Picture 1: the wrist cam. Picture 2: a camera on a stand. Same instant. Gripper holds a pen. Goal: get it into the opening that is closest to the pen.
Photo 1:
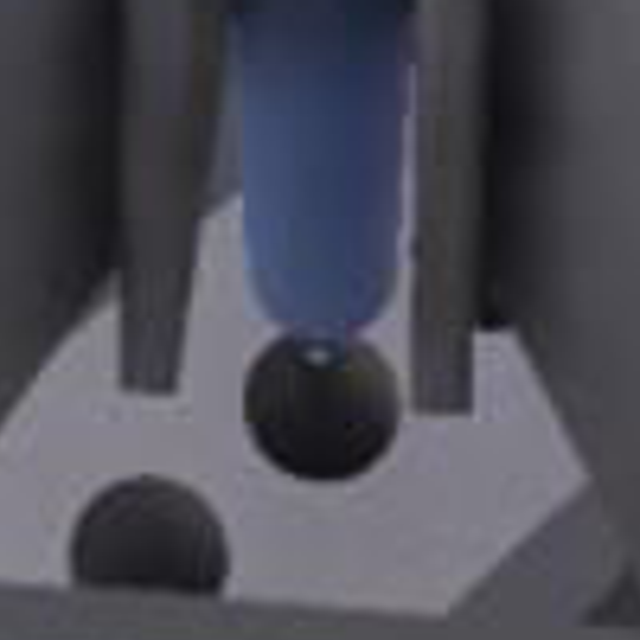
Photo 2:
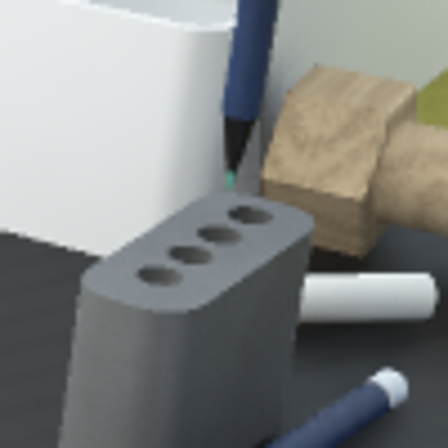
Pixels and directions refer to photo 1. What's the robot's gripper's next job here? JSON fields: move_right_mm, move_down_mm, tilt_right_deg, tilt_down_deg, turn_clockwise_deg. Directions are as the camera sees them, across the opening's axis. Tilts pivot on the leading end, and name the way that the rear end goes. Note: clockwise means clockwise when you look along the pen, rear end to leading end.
{"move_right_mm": -0.1, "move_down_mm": 0.1, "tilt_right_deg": 0, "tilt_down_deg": 0, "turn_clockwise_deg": 0}
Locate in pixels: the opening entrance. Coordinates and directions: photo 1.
[321, 403]
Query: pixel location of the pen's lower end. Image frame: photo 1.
[322, 355]
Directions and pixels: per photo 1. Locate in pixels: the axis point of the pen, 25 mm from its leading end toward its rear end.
[322, 212]
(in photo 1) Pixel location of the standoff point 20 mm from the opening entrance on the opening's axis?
[320, 300]
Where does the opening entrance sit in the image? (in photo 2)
[220, 235]
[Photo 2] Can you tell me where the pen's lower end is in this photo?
[228, 190]
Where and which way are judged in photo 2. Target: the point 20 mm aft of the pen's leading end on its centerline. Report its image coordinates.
[243, 95]
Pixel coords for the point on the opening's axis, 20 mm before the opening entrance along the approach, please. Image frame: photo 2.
[236, 141]
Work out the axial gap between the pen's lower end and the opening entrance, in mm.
9.5
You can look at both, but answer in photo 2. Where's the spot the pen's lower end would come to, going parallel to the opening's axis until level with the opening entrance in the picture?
[221, 234]
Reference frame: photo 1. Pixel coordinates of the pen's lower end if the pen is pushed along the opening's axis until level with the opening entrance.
[322, 402]
